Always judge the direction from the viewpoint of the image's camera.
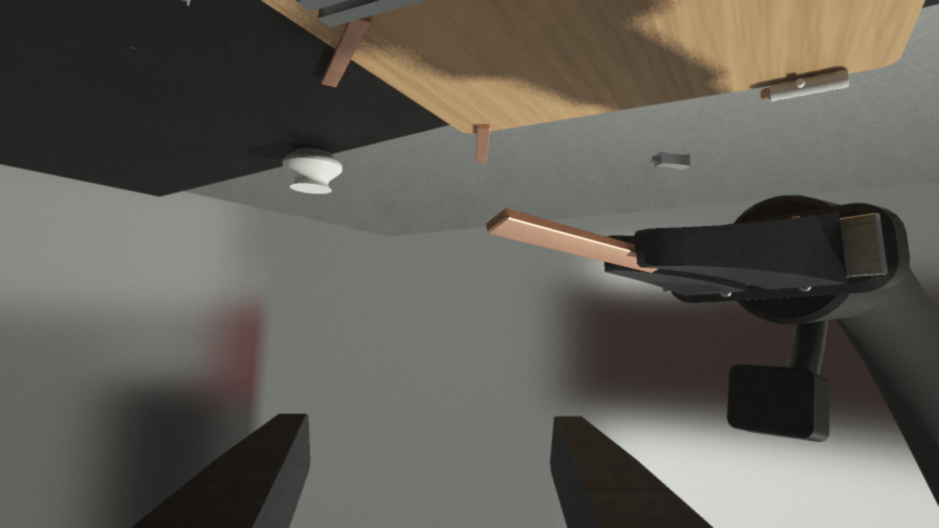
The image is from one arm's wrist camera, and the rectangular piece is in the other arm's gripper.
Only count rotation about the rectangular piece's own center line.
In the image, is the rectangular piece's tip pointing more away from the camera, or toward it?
Toward
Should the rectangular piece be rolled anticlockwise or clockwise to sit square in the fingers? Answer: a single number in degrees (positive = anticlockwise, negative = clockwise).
-21
